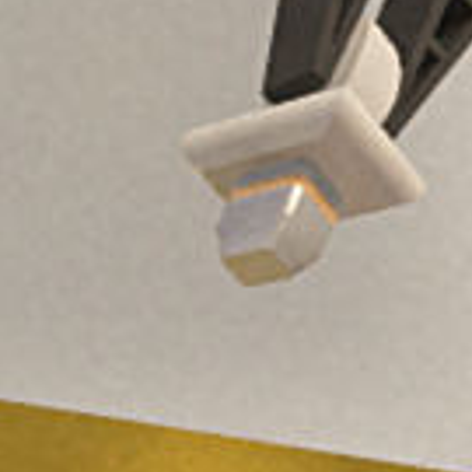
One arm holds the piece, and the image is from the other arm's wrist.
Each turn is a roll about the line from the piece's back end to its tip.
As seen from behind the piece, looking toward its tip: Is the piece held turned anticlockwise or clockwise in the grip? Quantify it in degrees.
Anticlockwise, 7.5°
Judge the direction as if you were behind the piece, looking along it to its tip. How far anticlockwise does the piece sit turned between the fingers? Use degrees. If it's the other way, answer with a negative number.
+7.5
